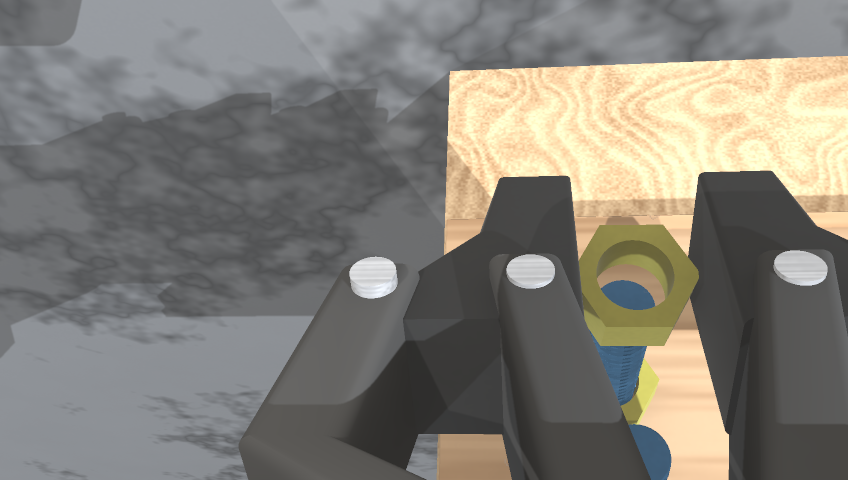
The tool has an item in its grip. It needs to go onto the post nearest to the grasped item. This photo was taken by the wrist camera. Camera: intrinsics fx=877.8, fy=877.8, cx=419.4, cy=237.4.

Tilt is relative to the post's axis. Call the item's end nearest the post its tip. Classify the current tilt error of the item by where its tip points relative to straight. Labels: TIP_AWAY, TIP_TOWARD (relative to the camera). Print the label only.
TIP_AWAY
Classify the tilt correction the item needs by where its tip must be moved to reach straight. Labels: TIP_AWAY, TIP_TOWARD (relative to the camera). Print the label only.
TIP_TOWARD
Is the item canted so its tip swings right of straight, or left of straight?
Left
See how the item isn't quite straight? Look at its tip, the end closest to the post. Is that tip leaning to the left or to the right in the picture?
Left
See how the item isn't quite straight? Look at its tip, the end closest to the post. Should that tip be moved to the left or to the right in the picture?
Right
